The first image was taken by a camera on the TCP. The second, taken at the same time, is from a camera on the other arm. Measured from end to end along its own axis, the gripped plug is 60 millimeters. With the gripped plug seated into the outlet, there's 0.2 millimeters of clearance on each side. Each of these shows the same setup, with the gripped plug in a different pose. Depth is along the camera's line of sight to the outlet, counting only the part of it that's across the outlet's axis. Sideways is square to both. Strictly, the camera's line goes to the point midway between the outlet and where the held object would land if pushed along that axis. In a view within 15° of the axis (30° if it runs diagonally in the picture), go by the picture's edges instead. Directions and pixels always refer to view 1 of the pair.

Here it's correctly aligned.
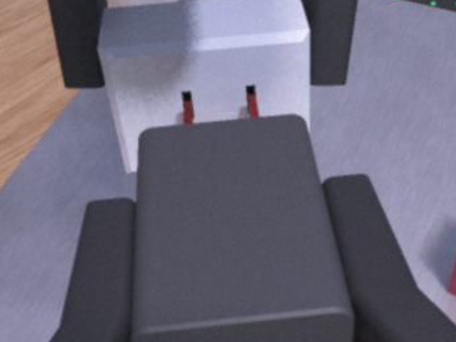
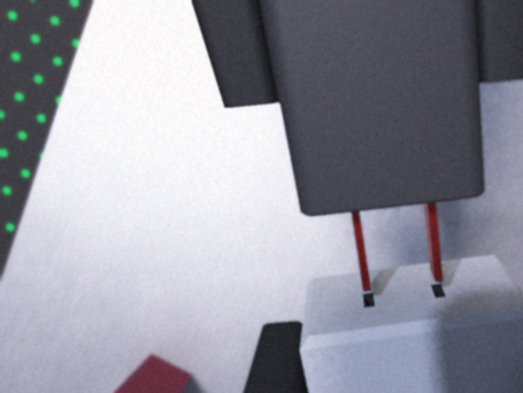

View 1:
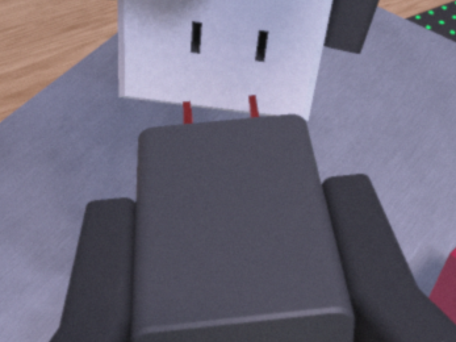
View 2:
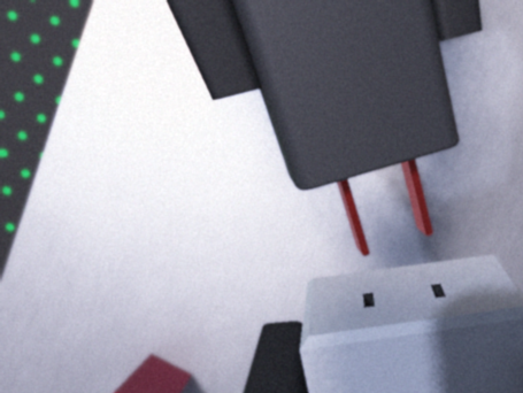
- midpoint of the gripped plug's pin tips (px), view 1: (220, 110)
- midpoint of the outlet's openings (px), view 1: (229, 42)

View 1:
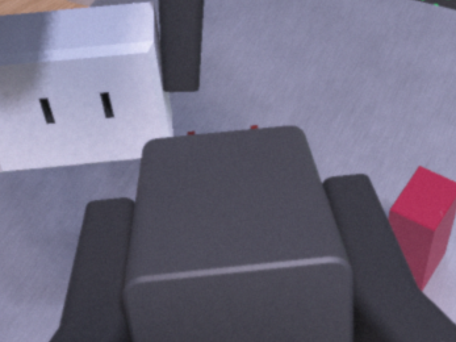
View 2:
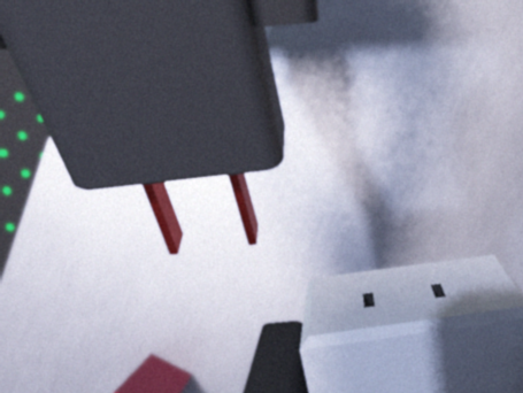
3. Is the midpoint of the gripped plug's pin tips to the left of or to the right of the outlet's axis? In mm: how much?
right, 30 mm
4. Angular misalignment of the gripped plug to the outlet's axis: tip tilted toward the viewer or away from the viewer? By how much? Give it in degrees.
away, 15 deg
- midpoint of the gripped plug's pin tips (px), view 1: (224, 141)
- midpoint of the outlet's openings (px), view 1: (77, 108)

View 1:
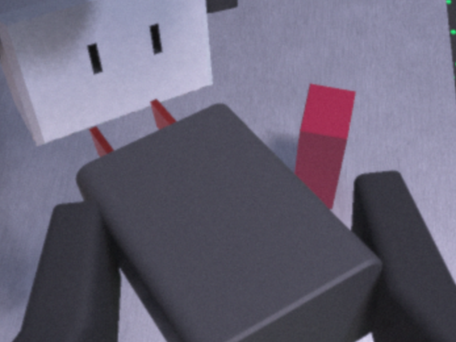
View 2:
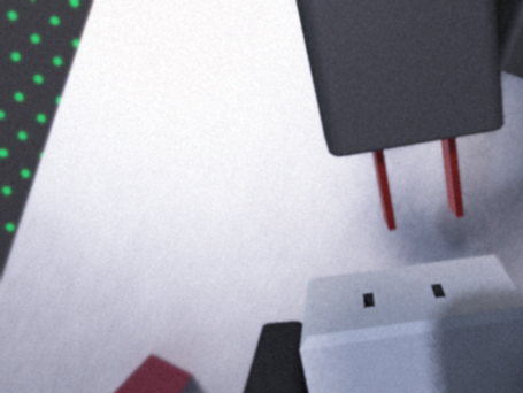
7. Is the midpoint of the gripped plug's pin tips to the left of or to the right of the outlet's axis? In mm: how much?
left, 8 mm
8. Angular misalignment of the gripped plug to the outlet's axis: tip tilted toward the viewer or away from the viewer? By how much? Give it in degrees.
away, 2 deg
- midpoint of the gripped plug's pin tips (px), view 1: (126, 125)
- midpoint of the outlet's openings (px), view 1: (126, 48)
